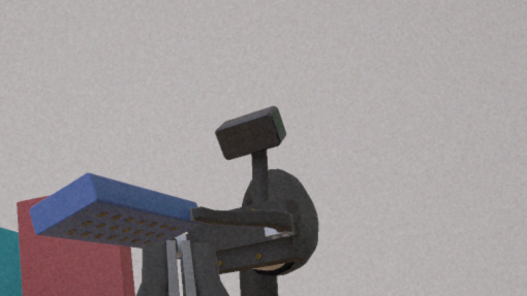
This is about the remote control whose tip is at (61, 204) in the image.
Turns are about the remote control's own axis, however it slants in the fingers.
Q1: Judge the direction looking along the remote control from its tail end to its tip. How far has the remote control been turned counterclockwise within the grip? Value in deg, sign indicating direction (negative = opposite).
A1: -12.7
